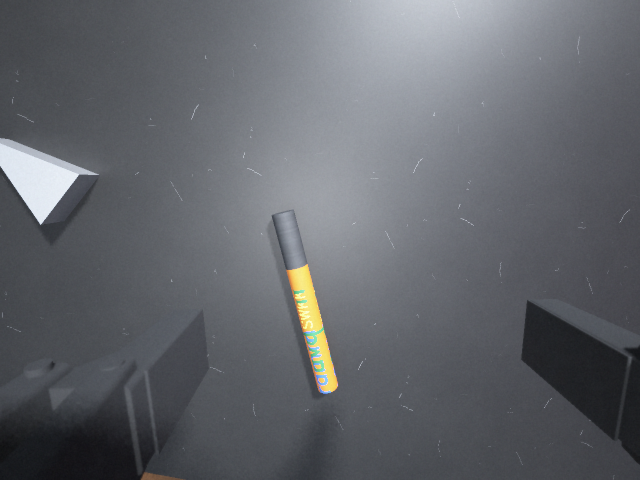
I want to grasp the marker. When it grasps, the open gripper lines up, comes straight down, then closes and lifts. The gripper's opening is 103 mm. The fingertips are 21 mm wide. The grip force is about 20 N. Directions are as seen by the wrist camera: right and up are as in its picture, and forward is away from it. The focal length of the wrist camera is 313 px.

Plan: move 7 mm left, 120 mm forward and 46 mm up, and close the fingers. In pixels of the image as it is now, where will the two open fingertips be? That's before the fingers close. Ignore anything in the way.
(257, 220) and (403, 215)

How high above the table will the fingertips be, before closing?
7 mm

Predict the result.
It's held firmly, and lifts cleanly.

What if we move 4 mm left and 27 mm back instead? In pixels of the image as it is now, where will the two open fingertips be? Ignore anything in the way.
(148, 376) and (584, 363)

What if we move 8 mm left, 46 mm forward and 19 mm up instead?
(224, 267) and (444, 261)

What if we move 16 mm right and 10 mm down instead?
(255, 371) and (572, 362)

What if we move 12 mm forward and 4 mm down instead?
(218, 340) and (502, 332)

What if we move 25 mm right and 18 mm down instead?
(284, 394) and (602, 384)

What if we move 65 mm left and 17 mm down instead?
(5, 391) and (323, 382)

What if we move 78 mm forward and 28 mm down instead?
(255, 344) and (435, 339)

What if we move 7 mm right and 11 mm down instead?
(228, 374) and (546, 365)
